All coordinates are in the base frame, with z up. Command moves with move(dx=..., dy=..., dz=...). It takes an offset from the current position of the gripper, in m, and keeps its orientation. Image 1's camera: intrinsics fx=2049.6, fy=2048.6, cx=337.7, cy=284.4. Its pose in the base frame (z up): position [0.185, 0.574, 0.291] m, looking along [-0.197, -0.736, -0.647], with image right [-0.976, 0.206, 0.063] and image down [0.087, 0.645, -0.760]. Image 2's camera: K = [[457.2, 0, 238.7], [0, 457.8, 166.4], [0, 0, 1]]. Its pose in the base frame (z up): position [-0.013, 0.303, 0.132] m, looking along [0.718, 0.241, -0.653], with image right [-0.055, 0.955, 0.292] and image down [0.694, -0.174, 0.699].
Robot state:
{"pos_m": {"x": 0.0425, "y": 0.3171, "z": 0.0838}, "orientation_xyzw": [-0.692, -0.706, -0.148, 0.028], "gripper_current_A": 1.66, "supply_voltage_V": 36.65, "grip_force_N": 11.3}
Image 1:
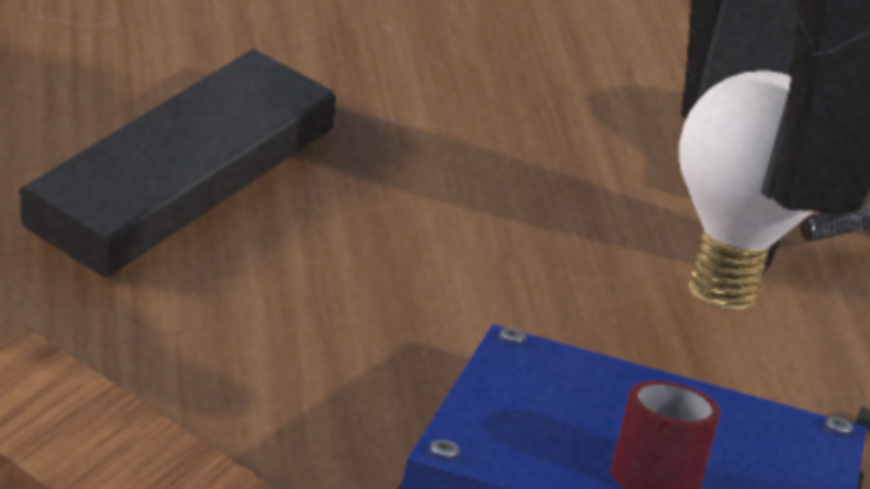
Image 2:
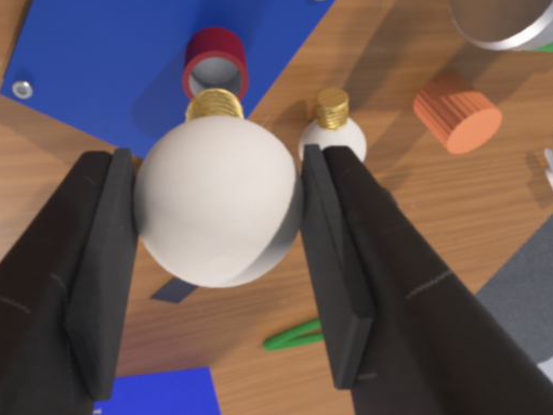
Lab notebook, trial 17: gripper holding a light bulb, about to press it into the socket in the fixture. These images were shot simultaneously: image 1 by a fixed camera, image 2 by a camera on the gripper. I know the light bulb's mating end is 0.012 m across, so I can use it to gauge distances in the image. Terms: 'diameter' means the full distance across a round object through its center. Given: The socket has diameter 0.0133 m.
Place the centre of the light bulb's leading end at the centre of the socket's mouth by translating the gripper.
move(dx=0.0071, dy=0.0057, dz=-0.0197)
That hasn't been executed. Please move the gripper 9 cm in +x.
move(dx=0.0900, dy=0.0000, dz=0.0000)
